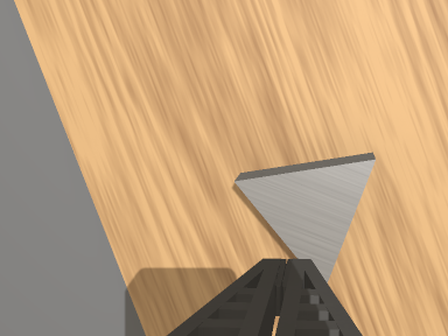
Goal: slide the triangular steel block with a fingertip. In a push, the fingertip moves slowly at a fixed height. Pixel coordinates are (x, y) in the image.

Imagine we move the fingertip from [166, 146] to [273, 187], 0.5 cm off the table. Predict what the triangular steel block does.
It slides along with almost no turn.
